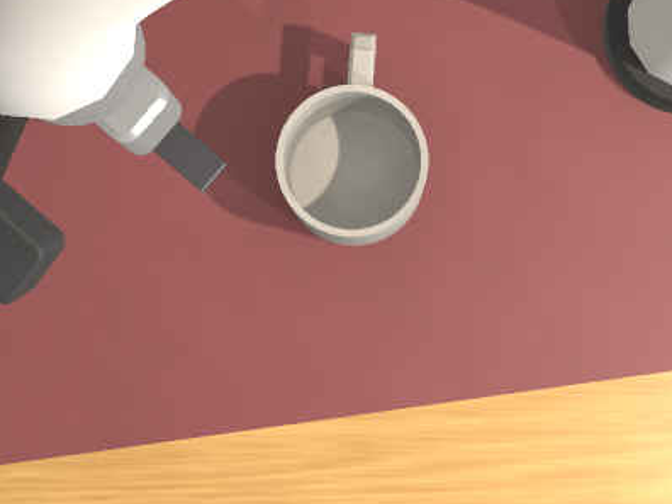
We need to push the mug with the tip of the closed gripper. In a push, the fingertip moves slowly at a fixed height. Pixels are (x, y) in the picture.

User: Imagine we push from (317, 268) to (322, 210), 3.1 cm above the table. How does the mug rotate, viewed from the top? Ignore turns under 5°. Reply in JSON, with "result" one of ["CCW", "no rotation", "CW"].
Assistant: {"result": "CW"}
